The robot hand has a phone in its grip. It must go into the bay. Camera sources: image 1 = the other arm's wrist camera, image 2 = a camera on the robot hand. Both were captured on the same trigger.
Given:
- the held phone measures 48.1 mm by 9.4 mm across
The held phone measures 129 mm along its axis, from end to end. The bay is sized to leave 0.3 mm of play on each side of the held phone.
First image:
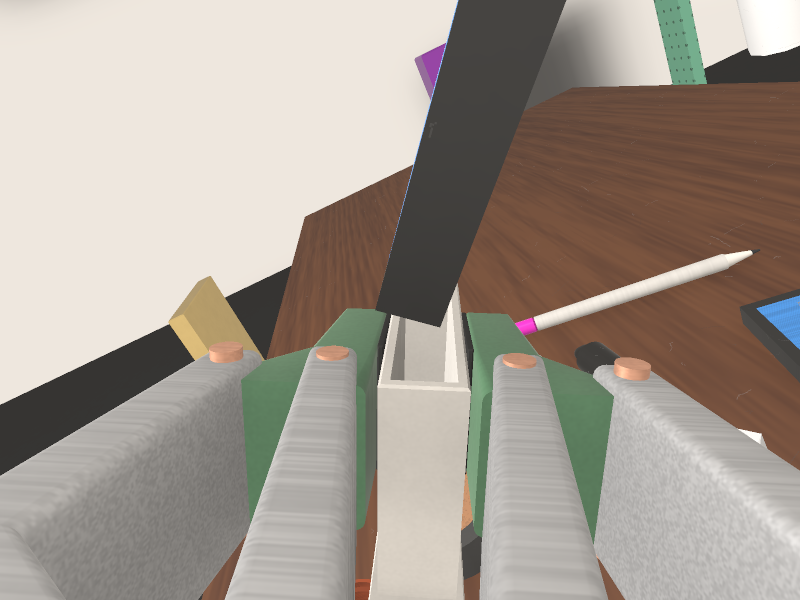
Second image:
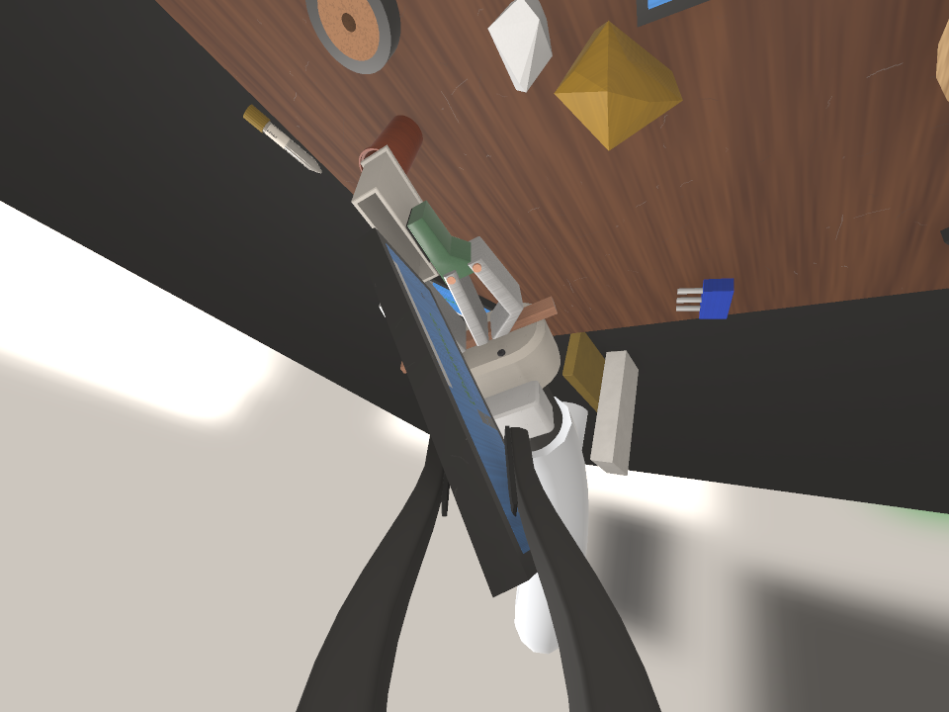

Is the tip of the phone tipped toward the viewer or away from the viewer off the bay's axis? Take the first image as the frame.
away
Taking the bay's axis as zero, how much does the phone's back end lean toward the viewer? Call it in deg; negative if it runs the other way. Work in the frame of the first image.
18
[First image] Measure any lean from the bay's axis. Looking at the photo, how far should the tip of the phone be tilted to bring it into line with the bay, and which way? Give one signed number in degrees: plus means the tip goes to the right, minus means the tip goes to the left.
13°
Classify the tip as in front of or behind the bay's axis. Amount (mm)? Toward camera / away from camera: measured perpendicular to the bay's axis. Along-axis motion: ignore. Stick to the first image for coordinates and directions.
in front, 2 mm
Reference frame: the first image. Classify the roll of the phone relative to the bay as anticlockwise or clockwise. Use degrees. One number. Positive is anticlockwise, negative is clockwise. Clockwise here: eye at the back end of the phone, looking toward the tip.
-2
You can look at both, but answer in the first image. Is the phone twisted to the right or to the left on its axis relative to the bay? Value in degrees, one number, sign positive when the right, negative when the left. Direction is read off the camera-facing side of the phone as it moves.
-2
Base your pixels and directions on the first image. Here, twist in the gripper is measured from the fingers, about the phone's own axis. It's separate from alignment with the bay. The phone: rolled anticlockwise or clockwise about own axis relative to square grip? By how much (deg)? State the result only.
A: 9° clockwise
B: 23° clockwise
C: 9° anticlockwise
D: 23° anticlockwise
D
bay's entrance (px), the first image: [426, 316]
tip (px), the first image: [424, 229]
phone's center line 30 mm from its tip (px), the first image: [479, 50]
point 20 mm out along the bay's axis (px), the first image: [430, 211]
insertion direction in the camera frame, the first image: [-0.01, 0.93, 0.36]
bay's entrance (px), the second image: [399, 242]
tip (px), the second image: [397, 267]
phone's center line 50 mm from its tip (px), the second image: [435, 353]
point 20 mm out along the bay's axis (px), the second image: [395, 266]
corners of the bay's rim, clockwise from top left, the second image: [356, 203], [375, 192], [434, 274], [418, 282]
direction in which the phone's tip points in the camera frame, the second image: [-0.40, -0.78, 0.47]
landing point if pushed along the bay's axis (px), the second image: [400, 247]
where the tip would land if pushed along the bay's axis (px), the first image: [421, 321]
